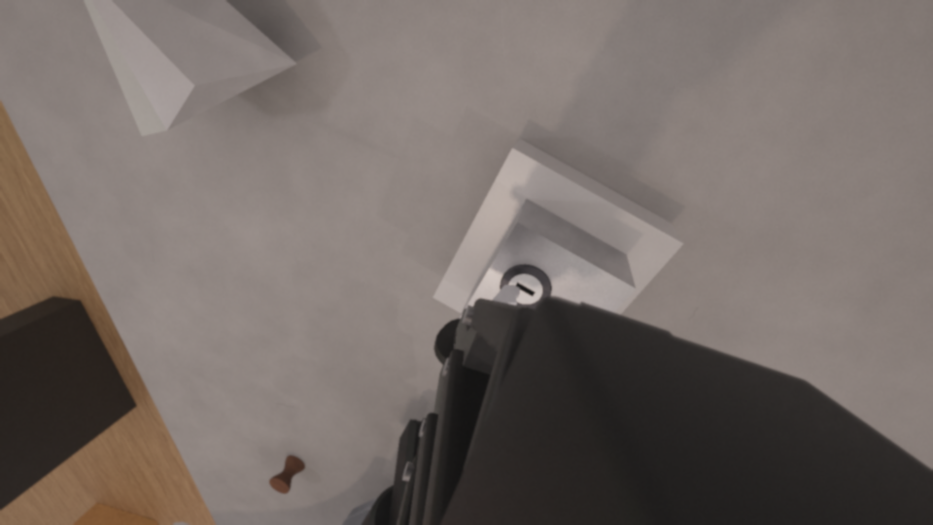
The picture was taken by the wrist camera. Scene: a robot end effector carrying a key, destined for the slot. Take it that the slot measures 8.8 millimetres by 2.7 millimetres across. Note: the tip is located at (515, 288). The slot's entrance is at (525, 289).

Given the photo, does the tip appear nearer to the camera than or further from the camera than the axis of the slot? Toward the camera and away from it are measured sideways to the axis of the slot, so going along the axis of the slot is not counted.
Nearer

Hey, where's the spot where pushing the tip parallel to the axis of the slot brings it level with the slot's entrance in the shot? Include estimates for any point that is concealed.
(518, 281)

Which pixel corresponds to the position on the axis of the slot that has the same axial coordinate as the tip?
(523, 297)

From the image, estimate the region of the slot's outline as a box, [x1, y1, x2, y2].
[514, 281, 535, 296]

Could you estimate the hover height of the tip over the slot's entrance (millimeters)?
7 mm

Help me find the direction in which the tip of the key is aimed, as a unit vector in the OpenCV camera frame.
[0.48, -0.42, 0.77]

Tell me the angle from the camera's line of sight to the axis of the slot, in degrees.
30°

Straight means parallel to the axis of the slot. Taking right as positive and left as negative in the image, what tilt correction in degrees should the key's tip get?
-14°

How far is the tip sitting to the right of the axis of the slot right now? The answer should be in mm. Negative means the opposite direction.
-4

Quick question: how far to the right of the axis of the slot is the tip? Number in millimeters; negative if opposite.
-4

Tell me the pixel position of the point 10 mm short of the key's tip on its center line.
(506, 300)

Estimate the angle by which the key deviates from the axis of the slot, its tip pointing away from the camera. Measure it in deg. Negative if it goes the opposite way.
-4
